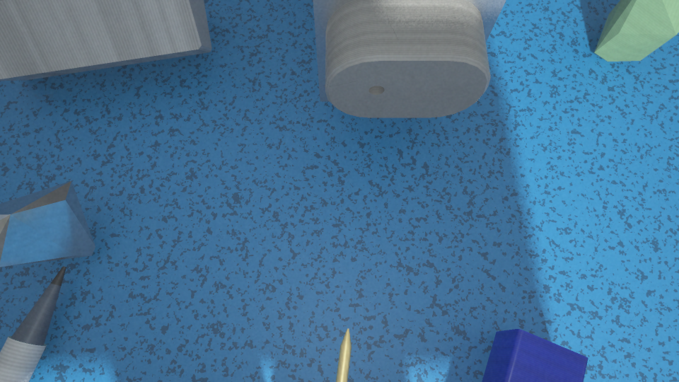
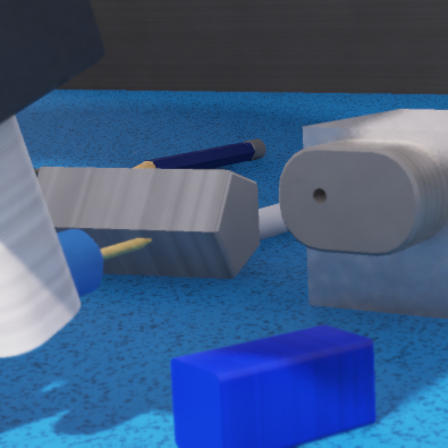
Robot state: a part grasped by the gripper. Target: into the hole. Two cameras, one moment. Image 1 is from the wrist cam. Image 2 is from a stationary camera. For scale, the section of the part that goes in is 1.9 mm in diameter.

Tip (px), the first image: (348,328)
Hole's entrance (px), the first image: (376,90)
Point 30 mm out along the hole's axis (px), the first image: (381,238)
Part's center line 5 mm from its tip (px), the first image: (344,360)
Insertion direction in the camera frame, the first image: [0.00, -0.94, 0.34]
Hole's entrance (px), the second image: (319,196)
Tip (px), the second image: (151,239)
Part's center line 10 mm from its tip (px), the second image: (106,253)
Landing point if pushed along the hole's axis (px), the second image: (294,200)
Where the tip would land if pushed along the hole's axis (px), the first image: (346,93)
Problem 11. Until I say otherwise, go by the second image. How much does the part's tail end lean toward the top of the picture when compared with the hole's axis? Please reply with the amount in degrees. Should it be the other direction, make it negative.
-1
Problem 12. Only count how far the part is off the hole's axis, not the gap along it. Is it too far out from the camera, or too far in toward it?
Too far out from the camera, 6 mm.
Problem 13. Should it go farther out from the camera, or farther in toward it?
Farther in toward the camera, 6 mm.
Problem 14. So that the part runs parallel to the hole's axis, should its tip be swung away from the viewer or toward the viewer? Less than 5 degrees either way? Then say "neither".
Away
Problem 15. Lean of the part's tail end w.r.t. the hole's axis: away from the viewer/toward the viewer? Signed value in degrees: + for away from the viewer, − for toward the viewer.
8
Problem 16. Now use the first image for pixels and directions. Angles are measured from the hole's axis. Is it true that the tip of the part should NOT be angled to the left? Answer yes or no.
no
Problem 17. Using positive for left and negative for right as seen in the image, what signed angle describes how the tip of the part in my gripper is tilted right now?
-8°
